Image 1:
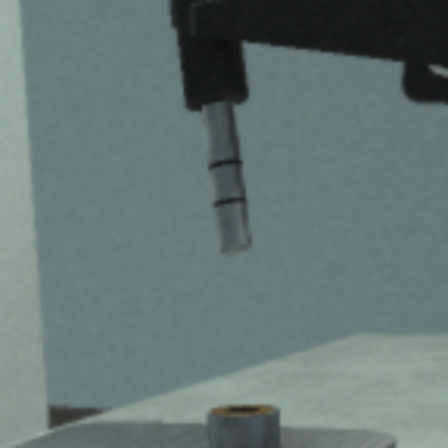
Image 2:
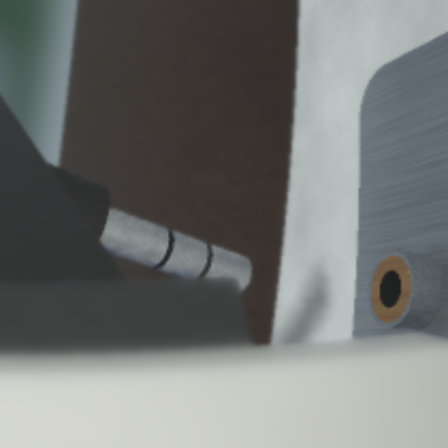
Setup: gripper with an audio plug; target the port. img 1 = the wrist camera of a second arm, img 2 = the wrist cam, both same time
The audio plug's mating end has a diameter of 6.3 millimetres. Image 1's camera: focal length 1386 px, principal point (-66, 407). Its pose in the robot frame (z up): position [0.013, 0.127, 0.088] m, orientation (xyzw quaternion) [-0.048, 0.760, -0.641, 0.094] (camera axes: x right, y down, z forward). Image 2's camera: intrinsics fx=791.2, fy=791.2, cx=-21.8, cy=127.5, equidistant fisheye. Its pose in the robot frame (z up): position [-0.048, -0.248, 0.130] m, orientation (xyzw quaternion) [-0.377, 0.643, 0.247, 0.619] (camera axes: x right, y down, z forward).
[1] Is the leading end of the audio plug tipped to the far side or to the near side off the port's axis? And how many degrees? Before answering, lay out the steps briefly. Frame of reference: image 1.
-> If it were straight, the audio plug would be seen about 86° from end-on
It's seen about 101° from end-on
Its back end leans 101 - 86 = 15° to the far side, so its leading end points to the near side
Answer: near side, 15°
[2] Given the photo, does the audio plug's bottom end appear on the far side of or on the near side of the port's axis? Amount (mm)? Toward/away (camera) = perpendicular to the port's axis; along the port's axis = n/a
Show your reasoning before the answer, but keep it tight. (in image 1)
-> Image 1: leading end at (235, 252), port at (242, 410)
Image 2: leading end at (242, 276), port at (390, 289)
Let g be the gap along the axis, d the offset away from image 1's camera, and s the offset to the right in image 1
s ≈ 0.1 mm
In image 1 it looks 30.4 mm out along the axis: 0.98 g + 0.17 d = 30.4
In image 2 it looks 24.4 mm out along the axis: 0.79 g - 0.53 d - 0.29 s = 24.4
Solving: g = 31.0 mm, d = 0.1 mm
Answer: far side, 0.1 mm
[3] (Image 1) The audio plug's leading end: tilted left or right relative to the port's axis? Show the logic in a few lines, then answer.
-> Leading end at (235, 252)
30 mm back along its center line: (217, 101)
If it were straight, that would be at (228, 93)
The difference has a component of 11.8 px left
At about 5.38 px/mm, that's 11.8 / 5.38 = 2.2 mm
Its back end leans asin(2.2 / 30) = 4° that way, so its leading end points right
Answer: right
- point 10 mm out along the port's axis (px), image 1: (240, 359)
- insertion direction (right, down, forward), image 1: [0.08, 0.98, 0.16]
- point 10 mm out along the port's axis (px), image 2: (346, 285)
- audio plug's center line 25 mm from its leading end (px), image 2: (116, 232)
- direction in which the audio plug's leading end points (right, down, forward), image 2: [0.90, 0.35, 0.26]
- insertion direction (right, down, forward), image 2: [0.98, 0.15, 0.11]
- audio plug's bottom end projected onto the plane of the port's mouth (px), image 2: (390, 289)
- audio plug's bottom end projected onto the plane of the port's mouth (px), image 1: (243, 410)
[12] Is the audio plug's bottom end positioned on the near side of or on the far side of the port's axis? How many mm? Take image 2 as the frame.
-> near side, 0.1 mm
